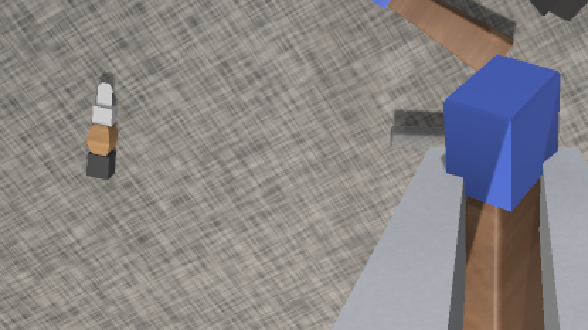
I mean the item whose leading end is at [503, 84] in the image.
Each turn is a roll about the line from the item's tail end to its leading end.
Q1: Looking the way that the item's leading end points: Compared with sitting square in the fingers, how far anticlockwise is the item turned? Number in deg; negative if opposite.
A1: 29
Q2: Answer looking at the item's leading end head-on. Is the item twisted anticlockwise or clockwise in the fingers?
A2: Clockwise
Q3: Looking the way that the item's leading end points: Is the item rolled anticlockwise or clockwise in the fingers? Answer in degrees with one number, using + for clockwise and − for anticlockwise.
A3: -29
